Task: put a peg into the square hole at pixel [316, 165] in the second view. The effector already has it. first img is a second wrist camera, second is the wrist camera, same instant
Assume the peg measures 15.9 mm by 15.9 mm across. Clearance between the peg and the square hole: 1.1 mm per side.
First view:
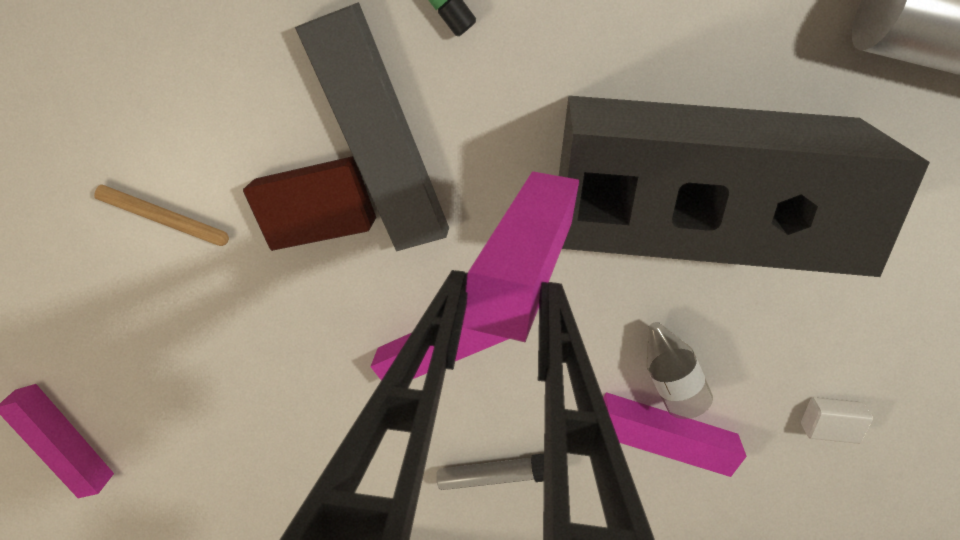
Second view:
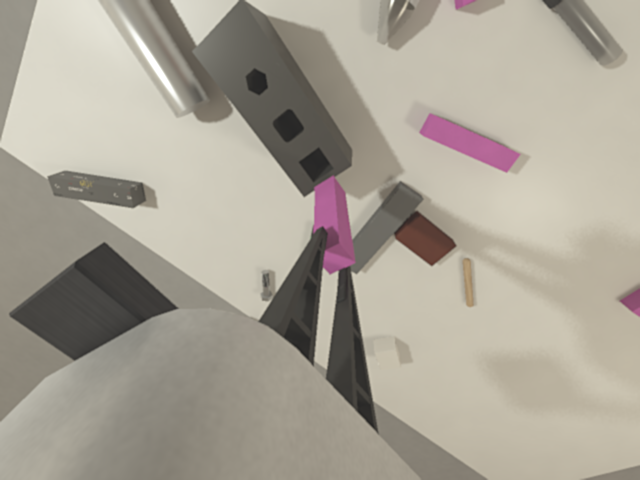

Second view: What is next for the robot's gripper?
Tilt the peg's rear end 8 degrees left and 7 degrees towards the camera, pivoting on its tip. Turn it 2 degrees counterclockwise, as seen from its rear end. Move the peg 14.5 mm left and 12.3 mm towards the camera. Then guide it straight in.

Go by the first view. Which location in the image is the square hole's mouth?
[607, 199]

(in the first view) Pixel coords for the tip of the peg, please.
[552, 197]

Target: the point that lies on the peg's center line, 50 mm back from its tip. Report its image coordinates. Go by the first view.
[519, 263]

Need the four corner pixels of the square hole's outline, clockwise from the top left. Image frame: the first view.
[584, 172], [638, 176], [629, 225], [577, 220]

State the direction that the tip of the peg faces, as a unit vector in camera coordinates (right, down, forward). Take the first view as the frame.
[0.27, -0.46, 0.85]

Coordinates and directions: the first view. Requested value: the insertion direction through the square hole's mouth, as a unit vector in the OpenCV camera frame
[0.09, -0.49, 0.87]

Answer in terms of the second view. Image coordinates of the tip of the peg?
[330, 189]

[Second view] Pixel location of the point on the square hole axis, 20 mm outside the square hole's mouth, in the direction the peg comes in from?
[312, 173]

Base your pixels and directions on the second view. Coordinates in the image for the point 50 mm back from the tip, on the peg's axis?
[332, 231]

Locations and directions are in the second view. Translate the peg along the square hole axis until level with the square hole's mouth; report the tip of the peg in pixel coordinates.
[330, 187]

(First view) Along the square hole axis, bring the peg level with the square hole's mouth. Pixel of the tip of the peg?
[552, 192]
